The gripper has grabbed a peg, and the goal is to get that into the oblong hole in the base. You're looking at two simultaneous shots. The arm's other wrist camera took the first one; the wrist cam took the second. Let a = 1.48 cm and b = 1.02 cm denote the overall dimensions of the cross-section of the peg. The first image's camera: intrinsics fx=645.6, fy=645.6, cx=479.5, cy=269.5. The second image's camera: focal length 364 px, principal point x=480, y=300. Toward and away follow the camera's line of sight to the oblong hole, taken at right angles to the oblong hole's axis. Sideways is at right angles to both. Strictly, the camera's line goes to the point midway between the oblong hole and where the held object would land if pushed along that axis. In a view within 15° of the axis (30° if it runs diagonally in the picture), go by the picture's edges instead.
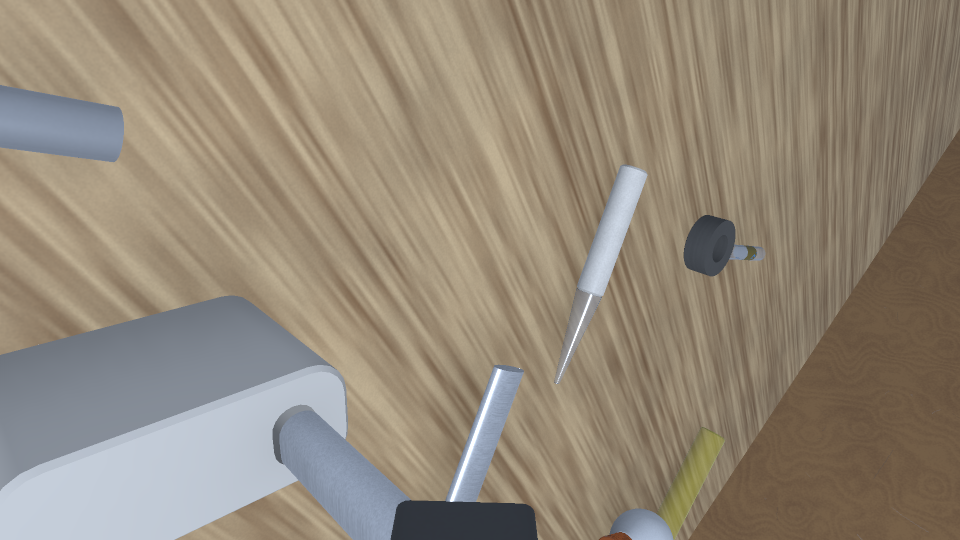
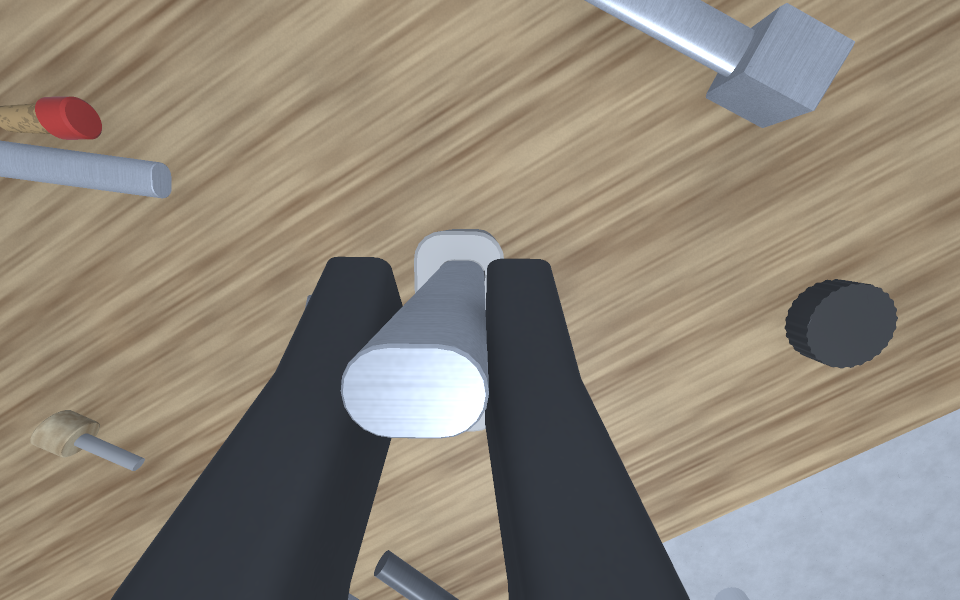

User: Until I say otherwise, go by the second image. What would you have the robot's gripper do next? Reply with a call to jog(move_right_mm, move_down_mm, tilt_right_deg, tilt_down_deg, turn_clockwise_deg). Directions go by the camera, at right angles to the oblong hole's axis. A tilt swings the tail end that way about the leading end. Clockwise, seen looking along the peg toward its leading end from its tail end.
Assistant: jog(0.0, 0.2, 0, 0, 0)
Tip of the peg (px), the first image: x=300, y=438
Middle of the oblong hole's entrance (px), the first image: x=295, y=435
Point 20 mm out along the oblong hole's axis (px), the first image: x=341, y=480
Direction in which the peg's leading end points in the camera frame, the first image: [-0.67, -0.31, 0.68]
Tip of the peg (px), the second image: x=461, y=276
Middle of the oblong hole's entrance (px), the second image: x=461, y=276
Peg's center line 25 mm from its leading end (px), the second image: x=455, y=290
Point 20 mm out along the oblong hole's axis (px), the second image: x=457, y=286
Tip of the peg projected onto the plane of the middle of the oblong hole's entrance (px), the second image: x=461, y=275
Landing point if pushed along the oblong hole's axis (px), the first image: x=296, y=434
